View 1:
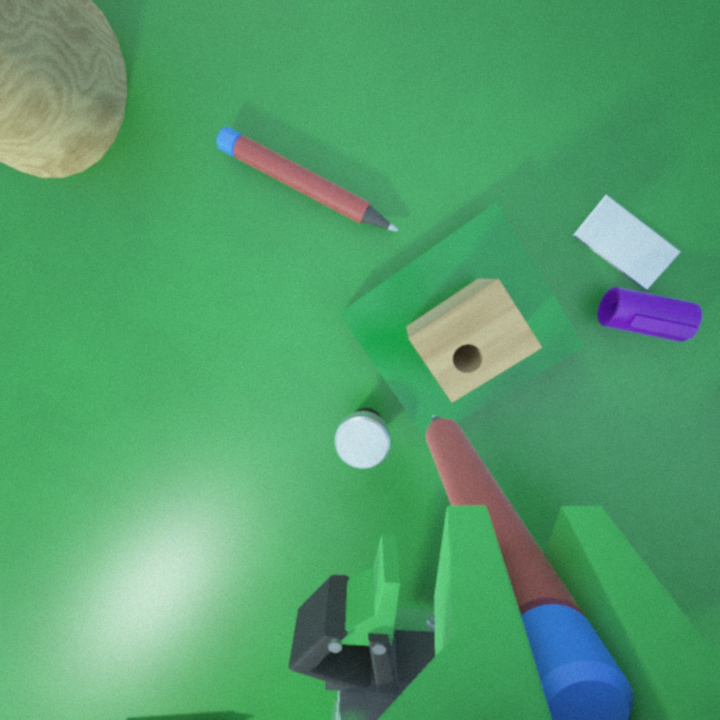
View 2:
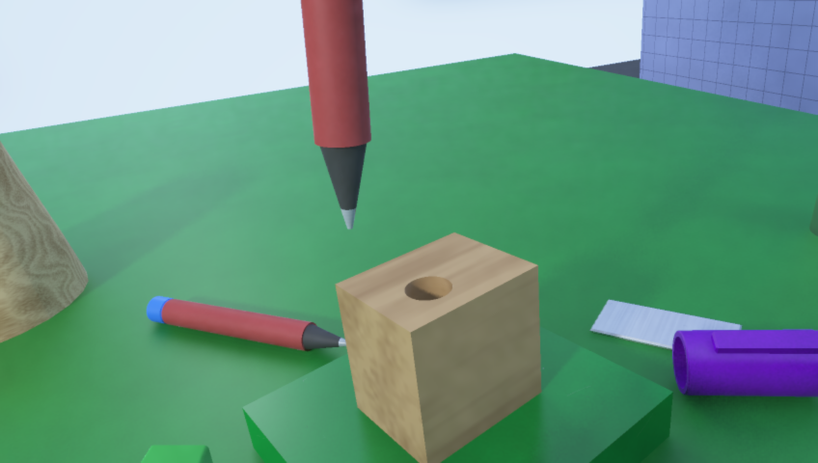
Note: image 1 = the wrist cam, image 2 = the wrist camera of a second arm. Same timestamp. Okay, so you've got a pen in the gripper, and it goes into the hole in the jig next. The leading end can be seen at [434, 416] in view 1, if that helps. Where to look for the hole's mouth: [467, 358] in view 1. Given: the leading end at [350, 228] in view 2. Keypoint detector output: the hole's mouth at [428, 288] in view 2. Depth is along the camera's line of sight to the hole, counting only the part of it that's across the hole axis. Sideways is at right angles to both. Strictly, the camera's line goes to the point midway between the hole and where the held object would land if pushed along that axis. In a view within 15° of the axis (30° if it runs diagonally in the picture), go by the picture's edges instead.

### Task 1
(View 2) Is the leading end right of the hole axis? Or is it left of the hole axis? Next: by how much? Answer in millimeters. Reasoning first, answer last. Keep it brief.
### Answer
Leading end at [350, 228], hole at [428, 288]
Gap along the axis ≈ 21.6 mm
Pushed straight in, it lands at [366, 330]
Its miss has a component of 66.5 px left
Scale that way ≈ 4.93 px/mm
Offset = 66.5 / 4.93 = 13.5 mm
=> 13.5 mm left

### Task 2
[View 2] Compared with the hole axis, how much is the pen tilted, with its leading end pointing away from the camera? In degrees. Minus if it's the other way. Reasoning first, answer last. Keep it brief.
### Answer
Leading end at [350, 228]
30 mm back along its center line: [336, 53]
If it were straight, that would be at [321, 54]
The difference has a component of 0.6 px away from the camera
At about 0.78 px/mm, that's 0.6 / 0.78 = 0.8 mm
Its back end leans asin(0.8 / 30) = 2° that way, so its leading end points towards the camera
=> -2

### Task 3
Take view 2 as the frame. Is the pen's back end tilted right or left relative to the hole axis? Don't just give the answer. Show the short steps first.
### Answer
Leading end at [350, 228]
30 mm back along its center line: [336, 53]
If it were straight, that would be at [321, 54]
The difference has a component of 14.2 px right
At about 6.33 px/mm, that's 14.2 / 6.33 = 2.2 mm
Its back end leans asin(2.2 / 30) = 4° that way, so its leading end points left
=> Right

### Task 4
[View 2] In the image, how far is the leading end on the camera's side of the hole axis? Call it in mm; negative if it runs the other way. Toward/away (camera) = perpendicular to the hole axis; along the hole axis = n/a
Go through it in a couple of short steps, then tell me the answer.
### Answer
View 2: leading end at [350, 228], hole at [428, 288]
View 1: leading end at [434, 416], hole at [467, 358]
Let g be the gap along the axis, d the offset away from view 2's camera, and s the offset to the right in view 2
s ≈ -13.5 mm
In view 2 it looks 12.0 mm out along the axis: 0.87 g + 0.49 d + 0.03 s = 12.0
In view 1 it looks 7.4 mm out along the axis: 0.26 g - 0.75 d + 0.61 s = 7.4
Solving: g = 21.8 mm, d = -13.3 mm
=> 13.3

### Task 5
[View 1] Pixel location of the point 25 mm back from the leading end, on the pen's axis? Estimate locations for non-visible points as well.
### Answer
[450, 449]

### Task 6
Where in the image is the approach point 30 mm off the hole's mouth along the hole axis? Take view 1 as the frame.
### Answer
[486, 380]

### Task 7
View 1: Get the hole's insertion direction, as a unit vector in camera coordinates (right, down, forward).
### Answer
[0.09, -0.21, 0.97]

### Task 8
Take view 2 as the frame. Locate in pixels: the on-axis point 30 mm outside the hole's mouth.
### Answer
[413, 153]

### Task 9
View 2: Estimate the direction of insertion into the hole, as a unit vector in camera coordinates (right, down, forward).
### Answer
[0.11, 0.91, 0.40]

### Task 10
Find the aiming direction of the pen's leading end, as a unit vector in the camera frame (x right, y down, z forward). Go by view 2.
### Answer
[0.04, 0.93, 0.37]

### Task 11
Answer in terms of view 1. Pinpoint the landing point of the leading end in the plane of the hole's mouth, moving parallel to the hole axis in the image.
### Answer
[428, 395]

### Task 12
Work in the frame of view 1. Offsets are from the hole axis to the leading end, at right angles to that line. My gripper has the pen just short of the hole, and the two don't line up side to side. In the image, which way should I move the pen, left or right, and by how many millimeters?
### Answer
Right, 17.9 mm
